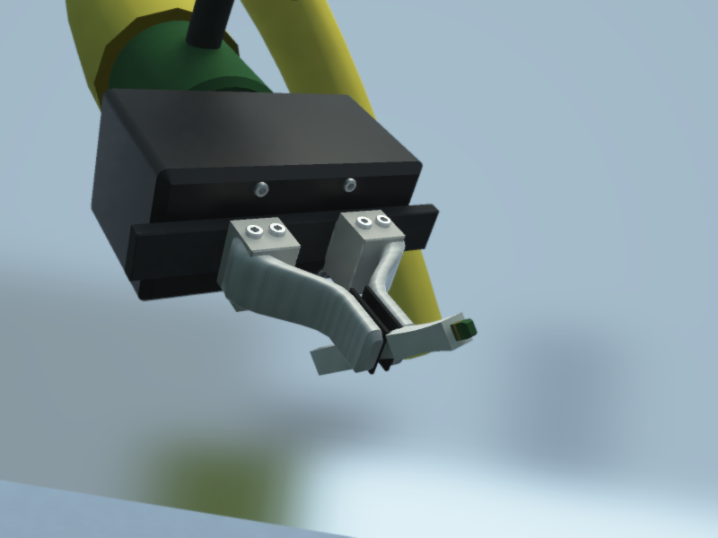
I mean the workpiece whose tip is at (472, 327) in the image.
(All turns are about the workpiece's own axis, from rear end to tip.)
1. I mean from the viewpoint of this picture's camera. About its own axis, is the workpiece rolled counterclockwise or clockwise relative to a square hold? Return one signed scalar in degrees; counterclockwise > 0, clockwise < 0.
11.9

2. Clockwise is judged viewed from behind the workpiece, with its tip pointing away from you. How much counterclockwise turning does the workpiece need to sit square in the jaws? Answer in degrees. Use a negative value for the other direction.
11.9

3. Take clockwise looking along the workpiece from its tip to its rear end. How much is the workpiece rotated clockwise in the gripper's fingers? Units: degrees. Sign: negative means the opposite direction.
-11.9
